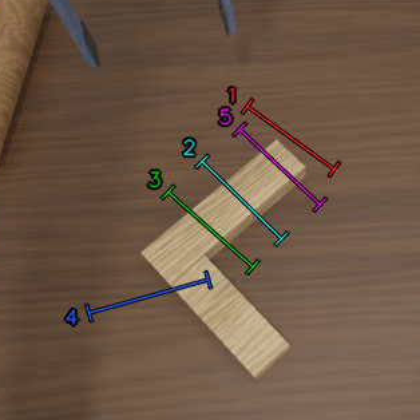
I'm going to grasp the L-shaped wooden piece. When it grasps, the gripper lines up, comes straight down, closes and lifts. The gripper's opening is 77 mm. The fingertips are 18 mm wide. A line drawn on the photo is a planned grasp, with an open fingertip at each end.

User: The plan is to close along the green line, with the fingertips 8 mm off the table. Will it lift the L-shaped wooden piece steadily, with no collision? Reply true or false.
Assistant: true
